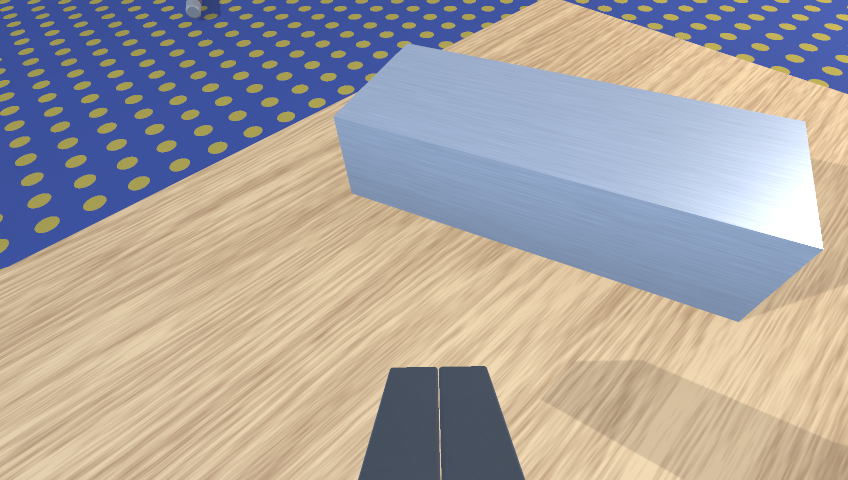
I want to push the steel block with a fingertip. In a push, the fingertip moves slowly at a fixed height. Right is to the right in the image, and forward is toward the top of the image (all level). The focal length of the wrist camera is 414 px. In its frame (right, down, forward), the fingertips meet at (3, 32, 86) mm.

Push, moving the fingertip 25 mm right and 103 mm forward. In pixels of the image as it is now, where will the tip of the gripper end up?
(502, 104)

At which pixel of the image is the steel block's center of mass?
(548, 162)

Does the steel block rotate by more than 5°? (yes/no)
yes
